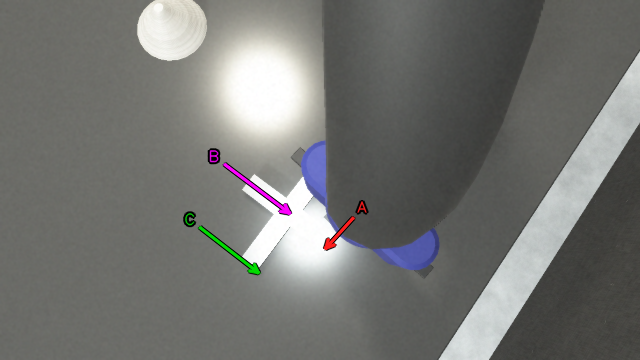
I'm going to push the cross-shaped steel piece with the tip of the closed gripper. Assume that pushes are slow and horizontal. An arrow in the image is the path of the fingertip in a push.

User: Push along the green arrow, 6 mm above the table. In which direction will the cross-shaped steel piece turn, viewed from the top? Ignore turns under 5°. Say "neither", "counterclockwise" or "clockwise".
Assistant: counterclockwise
